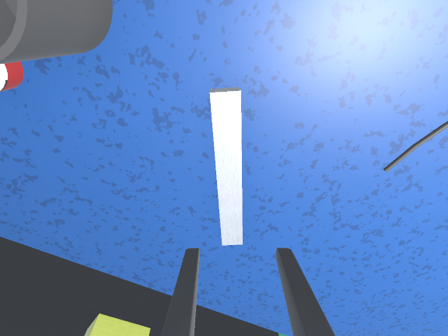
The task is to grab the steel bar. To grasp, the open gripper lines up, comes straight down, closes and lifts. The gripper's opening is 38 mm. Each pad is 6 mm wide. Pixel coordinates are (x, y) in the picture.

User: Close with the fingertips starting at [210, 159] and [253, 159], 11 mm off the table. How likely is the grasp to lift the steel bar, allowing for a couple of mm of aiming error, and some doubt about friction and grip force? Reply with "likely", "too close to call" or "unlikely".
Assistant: too close to call
